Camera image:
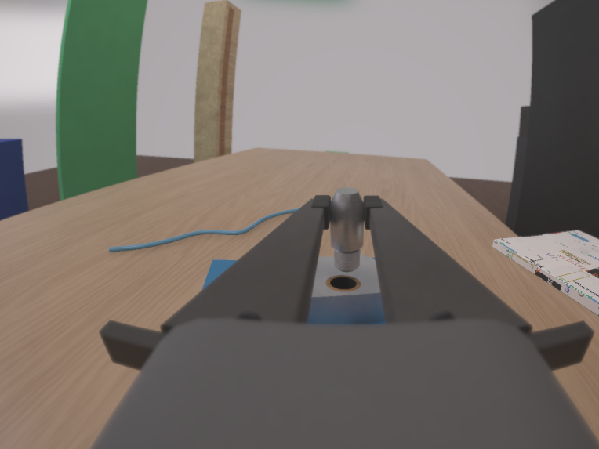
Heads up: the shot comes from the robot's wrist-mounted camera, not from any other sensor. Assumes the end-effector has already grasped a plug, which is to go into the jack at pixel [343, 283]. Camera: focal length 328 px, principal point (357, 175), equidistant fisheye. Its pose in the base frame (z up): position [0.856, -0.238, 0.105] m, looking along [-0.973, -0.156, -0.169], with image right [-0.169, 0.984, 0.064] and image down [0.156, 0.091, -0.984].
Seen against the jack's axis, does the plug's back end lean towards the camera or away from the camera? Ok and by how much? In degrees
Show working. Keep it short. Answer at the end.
Tip at (347, 267)
30 mm back along its center line: (347, 214)
If it were straight, that would be at (350, 213)
The difference has a component of 1.4 px towards the camera
At about 0.57 px/mm, that's 1.4 / 0.57 = 2.5 mm
Its back end leans asin(2.5 / 30) = 5° that way, so its tip points away from the camera
Answer: Towards, 5 degrees
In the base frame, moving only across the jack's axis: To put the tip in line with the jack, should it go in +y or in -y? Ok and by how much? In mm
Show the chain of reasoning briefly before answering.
Move right ≈ -1.4 mm, along [-0.18, 0.98, 0.00]
Move away from the camera ≈ -7.0 mm, along [-0.98, -0.18, 0.00]
y: -1.4 × 0.98 + -7.0 × -0.18 = -0.1 mm
Answer: -y, 0.1 mm
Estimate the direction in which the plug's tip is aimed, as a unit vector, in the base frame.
[-0.09, 0.04, -1.00]
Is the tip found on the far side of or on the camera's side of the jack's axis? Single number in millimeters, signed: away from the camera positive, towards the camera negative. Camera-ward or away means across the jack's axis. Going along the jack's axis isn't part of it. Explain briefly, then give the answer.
Tip at (347, 267), jack at (343, 283)
Gap along the axis ≈ 5.8 mm
Pushed straight in, it lands at (346, 277)
Its miss has a component of 6.2 px away from the camera
Scale that way ≈ 0.89 px/mm
Offset = 6.2 / 0.89 = 7.0 mm
Answer: 7.0
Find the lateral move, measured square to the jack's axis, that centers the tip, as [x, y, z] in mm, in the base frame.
[7.1, -0.2, 0.0]
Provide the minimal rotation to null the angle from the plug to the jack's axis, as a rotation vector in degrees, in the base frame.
[-2, -5, 0]
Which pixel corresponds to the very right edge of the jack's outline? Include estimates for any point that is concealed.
(356, 283)
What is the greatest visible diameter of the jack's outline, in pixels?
27 px
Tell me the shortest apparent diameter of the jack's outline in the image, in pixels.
13 px
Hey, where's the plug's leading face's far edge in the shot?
(347, 263)
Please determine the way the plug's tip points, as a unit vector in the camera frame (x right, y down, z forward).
[-0.01, 0.97, 0.25]
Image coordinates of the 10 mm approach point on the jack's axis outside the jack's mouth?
(344, 265)
